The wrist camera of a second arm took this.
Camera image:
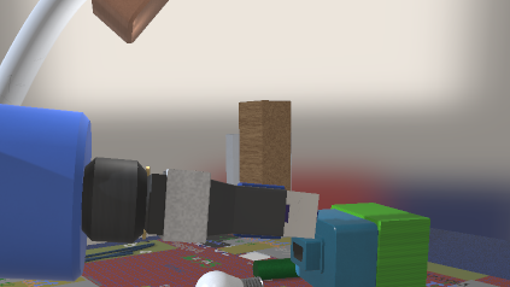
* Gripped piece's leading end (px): [312, 216]
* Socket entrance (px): [297, 251]
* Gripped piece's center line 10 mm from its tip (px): [293, 214]
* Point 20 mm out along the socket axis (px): [262, 254]
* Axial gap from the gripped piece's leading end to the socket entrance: 1.2 mm
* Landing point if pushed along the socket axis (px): [314, 215]
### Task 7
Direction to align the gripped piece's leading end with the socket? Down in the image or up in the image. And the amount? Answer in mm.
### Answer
Down, 18.0 mm
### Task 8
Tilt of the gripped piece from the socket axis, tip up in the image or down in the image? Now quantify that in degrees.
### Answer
Down, 8 degrees
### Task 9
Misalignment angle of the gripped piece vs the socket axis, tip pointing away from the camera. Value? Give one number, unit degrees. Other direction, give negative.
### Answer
7
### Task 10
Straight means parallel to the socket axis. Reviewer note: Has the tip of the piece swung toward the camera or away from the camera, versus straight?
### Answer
The tip has swung 7° away from the camera.
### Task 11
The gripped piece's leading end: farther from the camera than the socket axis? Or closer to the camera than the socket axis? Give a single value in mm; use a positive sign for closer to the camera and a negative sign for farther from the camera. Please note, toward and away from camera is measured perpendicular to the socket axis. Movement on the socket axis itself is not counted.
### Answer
27.4
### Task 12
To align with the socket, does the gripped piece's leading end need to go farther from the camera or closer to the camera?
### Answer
Farther
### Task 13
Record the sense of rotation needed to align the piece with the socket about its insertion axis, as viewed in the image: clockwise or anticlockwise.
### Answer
clockwise
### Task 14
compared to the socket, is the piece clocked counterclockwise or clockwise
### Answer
counterclockwise
